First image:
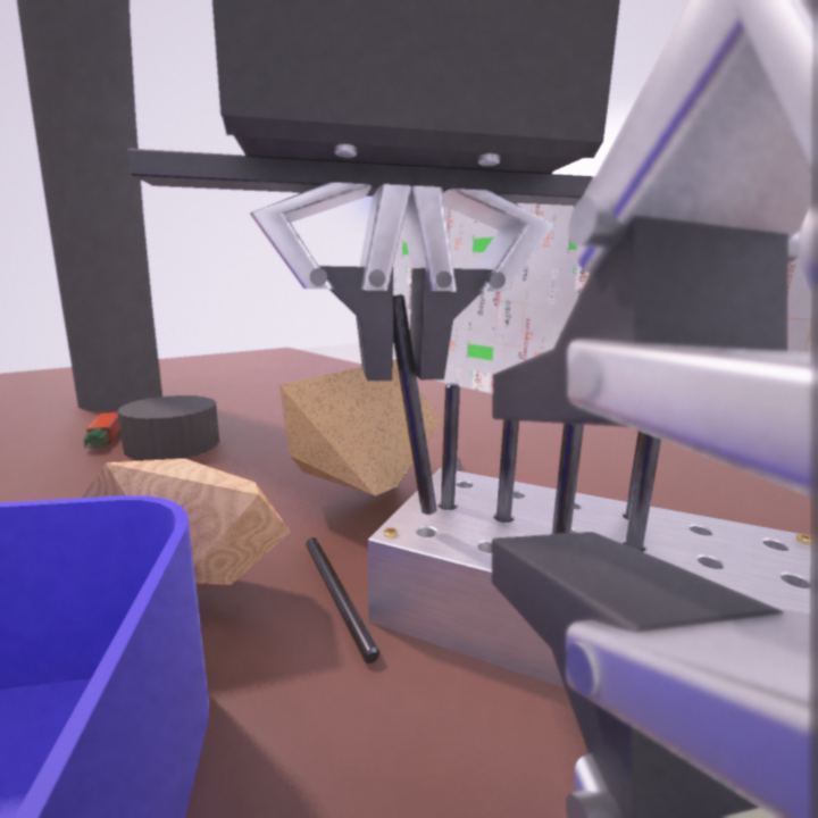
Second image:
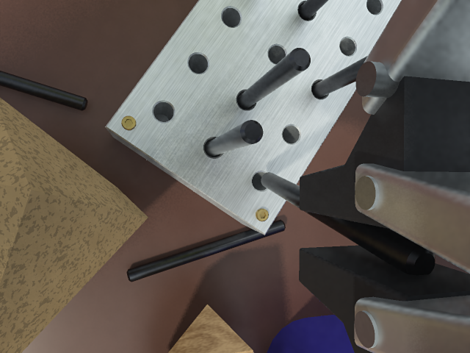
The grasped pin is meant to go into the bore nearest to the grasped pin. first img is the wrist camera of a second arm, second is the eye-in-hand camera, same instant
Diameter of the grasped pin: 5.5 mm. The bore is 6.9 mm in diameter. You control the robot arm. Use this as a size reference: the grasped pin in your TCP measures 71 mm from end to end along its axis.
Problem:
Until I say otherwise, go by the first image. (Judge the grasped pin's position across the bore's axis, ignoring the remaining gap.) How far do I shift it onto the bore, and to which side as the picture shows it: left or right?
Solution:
0.7 mm to the left
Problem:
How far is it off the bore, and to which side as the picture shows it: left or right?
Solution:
0.7 mm to the right
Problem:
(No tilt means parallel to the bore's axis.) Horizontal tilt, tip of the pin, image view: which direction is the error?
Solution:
Right
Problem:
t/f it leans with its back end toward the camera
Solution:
true
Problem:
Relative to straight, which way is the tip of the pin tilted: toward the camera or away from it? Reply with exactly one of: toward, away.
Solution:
away
